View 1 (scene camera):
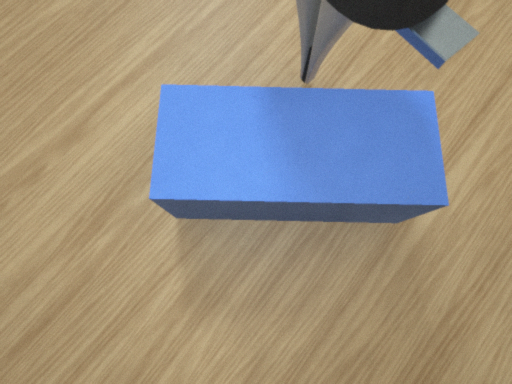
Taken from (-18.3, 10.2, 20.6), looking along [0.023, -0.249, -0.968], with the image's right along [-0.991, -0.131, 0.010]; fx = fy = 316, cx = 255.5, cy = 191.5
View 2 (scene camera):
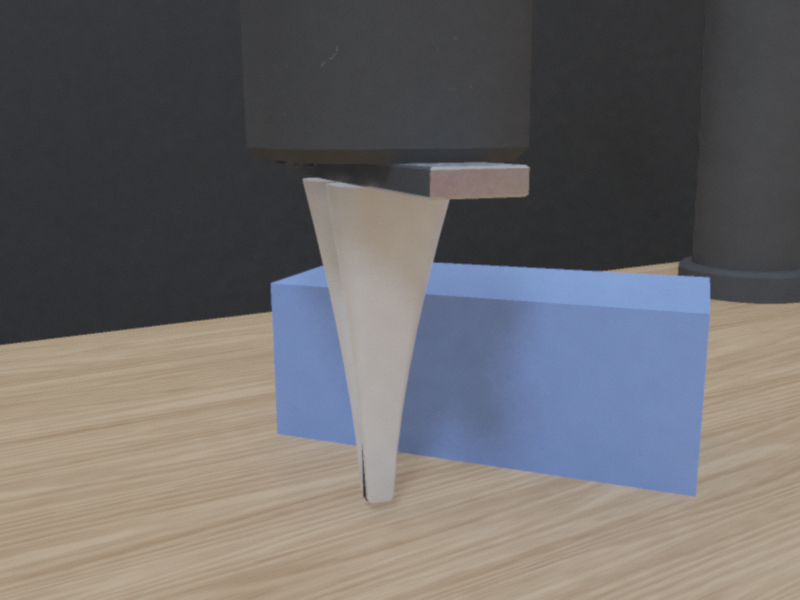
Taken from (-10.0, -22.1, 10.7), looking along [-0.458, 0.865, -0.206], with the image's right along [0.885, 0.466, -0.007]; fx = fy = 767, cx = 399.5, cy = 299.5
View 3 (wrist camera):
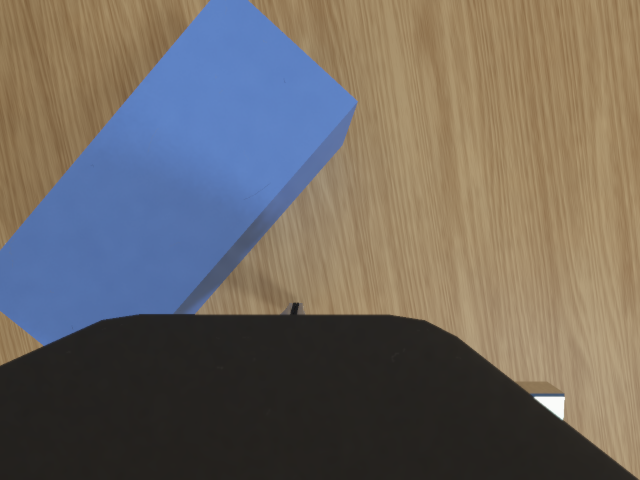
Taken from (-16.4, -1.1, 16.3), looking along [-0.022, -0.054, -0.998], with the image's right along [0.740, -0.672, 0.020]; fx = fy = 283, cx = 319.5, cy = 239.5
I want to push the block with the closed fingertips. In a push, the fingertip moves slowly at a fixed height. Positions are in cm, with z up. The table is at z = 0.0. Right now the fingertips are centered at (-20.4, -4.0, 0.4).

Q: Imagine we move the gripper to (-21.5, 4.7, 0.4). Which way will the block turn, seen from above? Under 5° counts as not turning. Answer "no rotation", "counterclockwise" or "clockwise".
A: clockwise

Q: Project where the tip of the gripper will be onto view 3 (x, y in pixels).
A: (176, 208)

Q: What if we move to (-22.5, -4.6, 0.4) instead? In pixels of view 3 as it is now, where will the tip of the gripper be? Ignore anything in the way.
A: (277, 341)

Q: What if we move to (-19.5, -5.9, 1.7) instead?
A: (332, 332)
